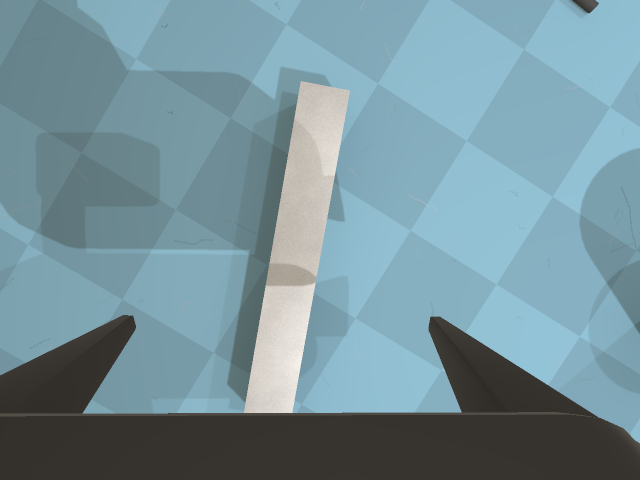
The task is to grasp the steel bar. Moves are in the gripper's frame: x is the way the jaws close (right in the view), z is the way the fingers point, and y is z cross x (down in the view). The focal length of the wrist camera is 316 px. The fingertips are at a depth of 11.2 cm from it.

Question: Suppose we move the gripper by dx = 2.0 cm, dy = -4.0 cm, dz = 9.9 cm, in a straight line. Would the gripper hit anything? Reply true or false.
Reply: true

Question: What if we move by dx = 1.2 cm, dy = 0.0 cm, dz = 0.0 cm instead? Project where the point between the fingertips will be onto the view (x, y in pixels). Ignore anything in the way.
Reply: (316, 322)

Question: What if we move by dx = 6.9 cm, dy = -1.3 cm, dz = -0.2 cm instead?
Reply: (489, 294)
